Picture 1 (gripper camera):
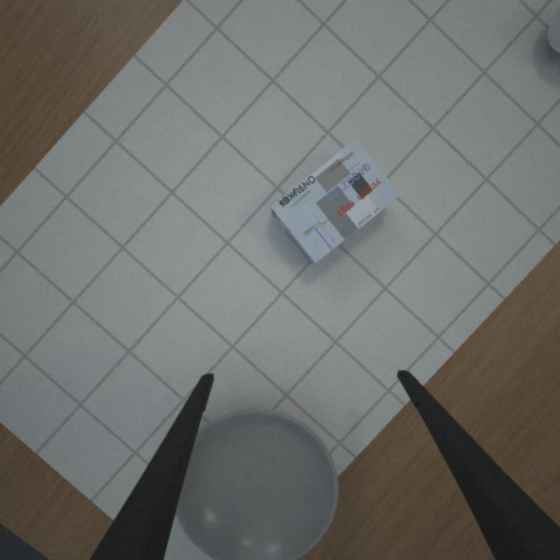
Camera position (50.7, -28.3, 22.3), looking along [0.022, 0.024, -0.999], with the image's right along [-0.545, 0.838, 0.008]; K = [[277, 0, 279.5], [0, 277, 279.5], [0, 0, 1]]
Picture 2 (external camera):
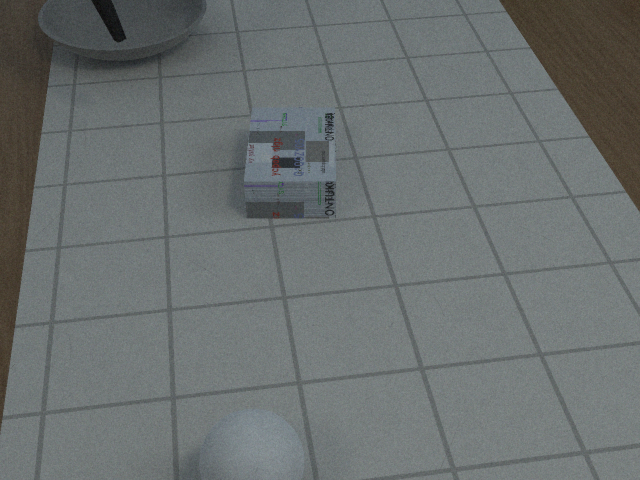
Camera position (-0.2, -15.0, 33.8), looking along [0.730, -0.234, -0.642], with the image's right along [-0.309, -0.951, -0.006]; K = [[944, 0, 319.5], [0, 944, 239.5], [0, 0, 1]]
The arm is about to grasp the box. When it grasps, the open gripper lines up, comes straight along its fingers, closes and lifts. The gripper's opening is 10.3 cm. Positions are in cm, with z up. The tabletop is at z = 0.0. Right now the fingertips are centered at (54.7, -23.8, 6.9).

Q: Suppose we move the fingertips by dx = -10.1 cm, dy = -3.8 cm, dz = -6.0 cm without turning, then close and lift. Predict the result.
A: It's held firmly, and lifts cleanly.

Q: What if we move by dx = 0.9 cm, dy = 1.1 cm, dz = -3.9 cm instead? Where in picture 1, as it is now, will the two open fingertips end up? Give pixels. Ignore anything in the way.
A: (232, 374) and (379, 371)

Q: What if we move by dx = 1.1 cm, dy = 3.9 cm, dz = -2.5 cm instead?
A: (263, 408) and (421, 405)
